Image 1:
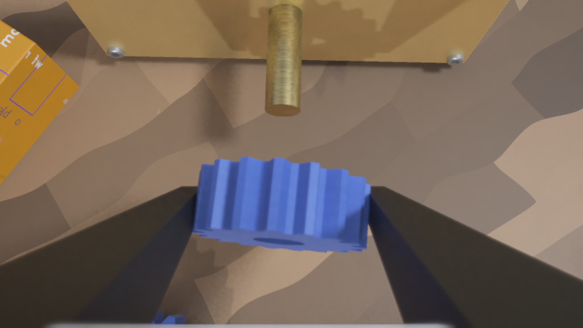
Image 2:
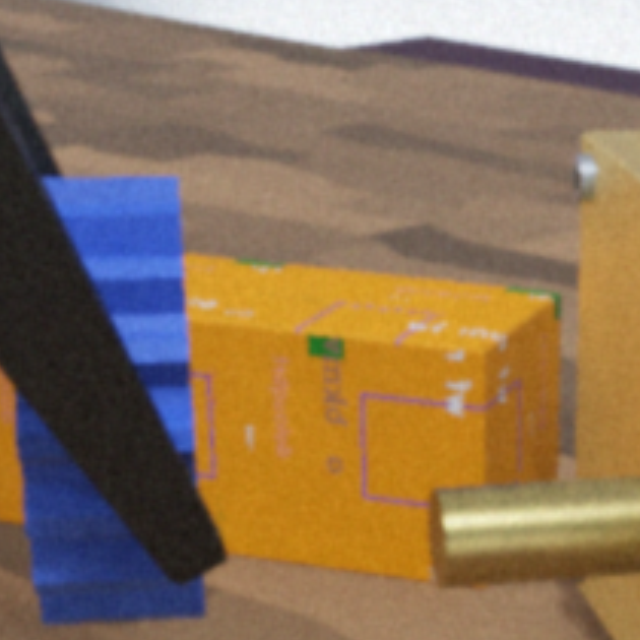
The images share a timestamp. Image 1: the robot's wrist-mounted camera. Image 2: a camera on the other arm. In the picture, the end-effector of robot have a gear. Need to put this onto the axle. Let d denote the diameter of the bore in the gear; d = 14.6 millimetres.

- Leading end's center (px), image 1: (284, 180)
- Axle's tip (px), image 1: (282, 110)
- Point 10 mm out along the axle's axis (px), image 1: (281, 139)
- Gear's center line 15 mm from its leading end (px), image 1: (279, 231)
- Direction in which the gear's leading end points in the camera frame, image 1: [0.10, -0.96, 0.24]
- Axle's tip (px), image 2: (437, 538)
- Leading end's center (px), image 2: (192, 401)
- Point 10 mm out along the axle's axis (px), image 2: (354, 544)
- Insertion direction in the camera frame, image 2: [0.97, -0.09, 0.23]
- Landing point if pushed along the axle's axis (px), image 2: (438, 388)
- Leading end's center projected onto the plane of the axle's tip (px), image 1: (287, 88)

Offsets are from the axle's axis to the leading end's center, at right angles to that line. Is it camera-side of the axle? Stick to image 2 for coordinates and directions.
Yes.

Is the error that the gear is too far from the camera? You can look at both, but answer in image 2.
No

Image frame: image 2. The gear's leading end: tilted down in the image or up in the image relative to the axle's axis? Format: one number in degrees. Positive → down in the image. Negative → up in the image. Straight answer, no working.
+1

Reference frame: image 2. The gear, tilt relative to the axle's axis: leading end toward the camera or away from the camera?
Toward

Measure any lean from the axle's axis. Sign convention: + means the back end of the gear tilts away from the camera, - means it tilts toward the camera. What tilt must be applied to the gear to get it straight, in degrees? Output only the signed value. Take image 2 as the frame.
-4

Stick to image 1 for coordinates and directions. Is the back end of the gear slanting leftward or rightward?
It slants leftward.

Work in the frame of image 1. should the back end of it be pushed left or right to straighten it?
right

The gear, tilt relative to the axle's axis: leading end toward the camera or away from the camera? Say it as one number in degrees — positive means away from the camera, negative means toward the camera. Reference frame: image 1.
0
